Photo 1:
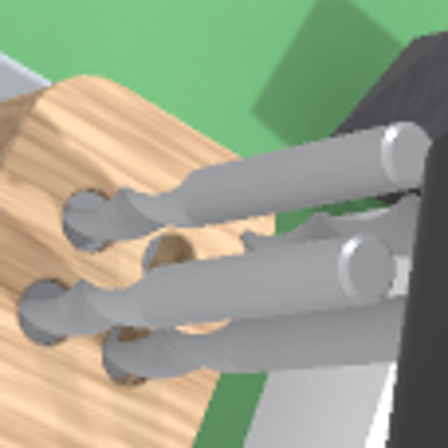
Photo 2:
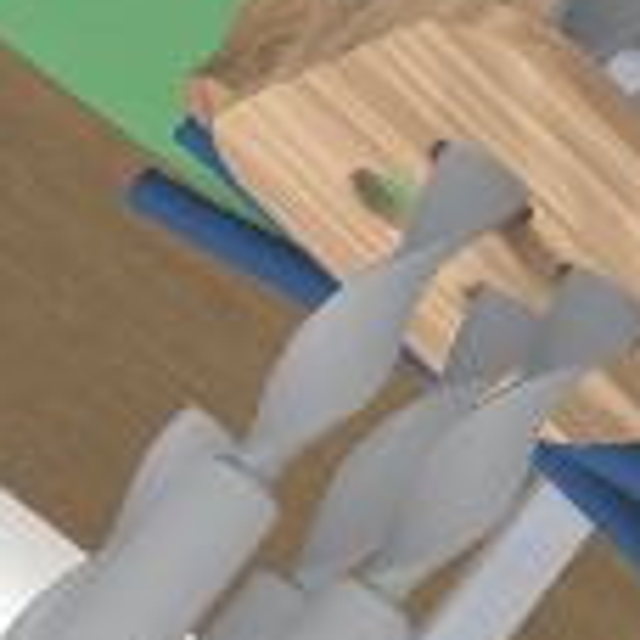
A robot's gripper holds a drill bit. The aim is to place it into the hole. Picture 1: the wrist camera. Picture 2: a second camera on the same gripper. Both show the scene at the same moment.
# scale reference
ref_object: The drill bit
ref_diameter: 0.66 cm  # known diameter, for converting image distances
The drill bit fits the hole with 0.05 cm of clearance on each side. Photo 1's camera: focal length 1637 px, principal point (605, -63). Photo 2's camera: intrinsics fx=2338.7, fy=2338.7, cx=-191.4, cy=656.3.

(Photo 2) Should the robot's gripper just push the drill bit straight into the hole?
Yes. It's lined up and straight, so guide it straight in.
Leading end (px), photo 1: (259, 250)
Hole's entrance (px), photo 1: (170, 263)
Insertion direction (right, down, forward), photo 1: [-0.70, 0.22, 0.67]
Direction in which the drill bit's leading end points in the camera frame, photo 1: [-0.70, 0.22, 0.68]
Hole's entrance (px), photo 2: (394, 209)
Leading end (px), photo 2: (220, 435)
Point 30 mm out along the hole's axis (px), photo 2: (133, 535)
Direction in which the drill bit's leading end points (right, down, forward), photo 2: [0.62, -0.78, 0.09]
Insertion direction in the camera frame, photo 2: [0.63, -0.77, 0.09]
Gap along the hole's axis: 20.7 mm
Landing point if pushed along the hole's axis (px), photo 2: (398, 210)
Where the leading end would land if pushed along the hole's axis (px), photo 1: (168, 265)
